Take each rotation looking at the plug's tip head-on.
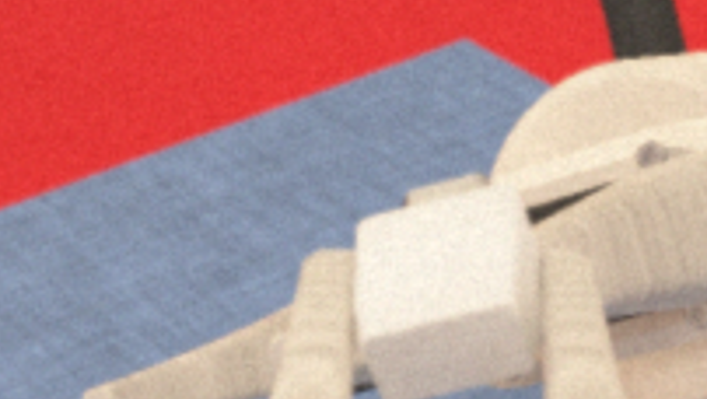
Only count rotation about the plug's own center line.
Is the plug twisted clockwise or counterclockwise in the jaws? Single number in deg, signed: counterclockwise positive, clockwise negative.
-18
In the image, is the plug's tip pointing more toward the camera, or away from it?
away
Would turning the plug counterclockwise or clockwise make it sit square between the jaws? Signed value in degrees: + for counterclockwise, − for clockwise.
18
